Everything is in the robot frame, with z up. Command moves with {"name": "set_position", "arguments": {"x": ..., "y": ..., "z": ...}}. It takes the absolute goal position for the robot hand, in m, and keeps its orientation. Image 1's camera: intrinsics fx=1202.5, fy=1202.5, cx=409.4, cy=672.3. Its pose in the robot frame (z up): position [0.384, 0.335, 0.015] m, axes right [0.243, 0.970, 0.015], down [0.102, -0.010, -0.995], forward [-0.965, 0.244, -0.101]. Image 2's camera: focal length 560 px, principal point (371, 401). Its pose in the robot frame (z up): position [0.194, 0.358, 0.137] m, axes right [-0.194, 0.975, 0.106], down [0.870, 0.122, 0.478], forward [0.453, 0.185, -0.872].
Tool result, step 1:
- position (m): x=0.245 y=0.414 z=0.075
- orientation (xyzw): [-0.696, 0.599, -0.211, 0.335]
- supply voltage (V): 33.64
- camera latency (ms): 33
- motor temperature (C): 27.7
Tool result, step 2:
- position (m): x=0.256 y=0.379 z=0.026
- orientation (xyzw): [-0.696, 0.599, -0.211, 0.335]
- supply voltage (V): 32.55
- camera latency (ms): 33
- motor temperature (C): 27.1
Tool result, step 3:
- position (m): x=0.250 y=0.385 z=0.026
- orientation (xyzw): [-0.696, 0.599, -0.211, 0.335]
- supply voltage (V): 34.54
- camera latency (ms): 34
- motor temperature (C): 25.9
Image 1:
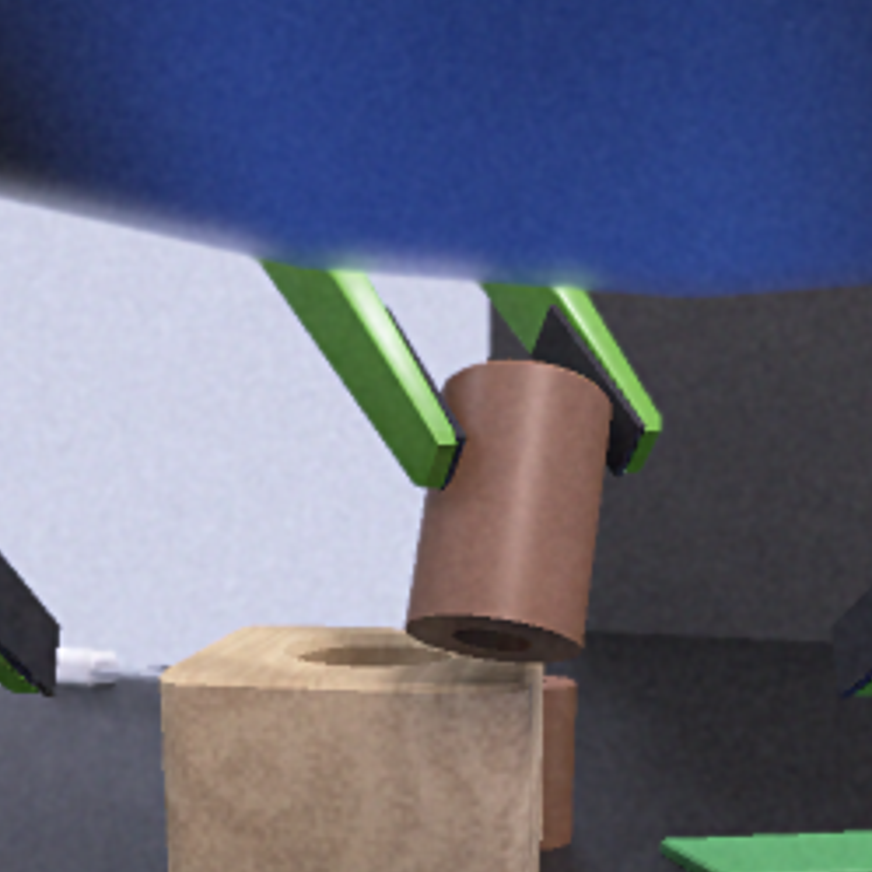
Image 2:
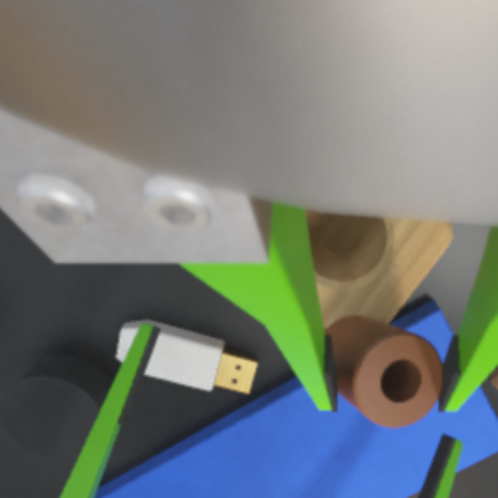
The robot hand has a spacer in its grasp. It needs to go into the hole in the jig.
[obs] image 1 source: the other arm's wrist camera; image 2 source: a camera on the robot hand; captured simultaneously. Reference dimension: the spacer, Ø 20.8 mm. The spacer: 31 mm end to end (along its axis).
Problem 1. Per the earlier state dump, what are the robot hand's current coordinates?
x=0.250 y=0.385 z=0.026
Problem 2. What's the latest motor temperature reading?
25.9 C
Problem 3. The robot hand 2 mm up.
{"name": "set_position", "arguments": {"x": 0.250, "y": 0.385, "z": 0.028}}
